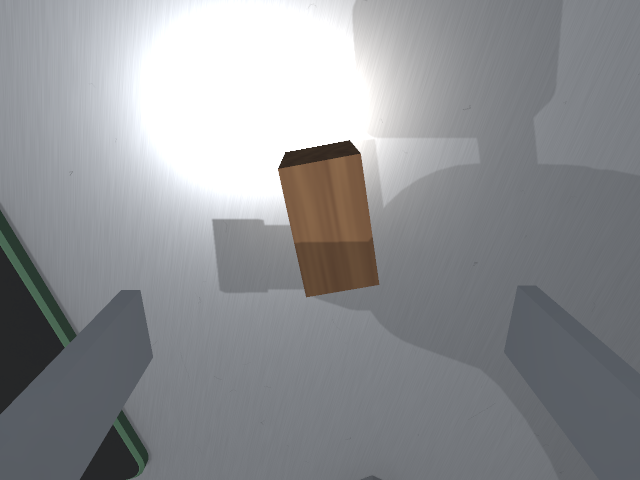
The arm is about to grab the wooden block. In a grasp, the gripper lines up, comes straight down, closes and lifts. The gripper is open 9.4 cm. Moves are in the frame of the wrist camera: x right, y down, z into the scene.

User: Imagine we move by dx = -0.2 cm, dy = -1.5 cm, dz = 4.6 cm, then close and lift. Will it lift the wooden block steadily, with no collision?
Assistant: Yes

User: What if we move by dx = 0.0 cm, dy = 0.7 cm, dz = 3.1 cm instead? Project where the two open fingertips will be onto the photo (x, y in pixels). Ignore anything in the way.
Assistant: [188, 325] and [465, 322]

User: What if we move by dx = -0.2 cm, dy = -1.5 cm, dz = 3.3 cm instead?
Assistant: [184, 260] and [456, 258]

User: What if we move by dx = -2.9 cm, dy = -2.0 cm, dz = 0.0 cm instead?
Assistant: [36, 244] and [400, 241]

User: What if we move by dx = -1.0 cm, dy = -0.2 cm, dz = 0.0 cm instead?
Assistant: [107, 316] and [470, 311]
